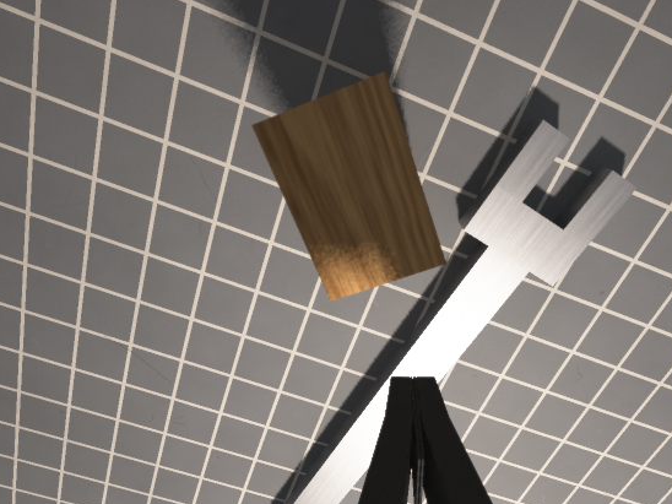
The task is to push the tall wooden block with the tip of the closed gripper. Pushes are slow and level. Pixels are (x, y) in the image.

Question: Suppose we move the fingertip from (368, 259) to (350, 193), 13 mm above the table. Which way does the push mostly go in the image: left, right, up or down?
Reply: up

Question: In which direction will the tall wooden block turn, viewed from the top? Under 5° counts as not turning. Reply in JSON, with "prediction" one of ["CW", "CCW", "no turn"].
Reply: {"prediction": "CW"}
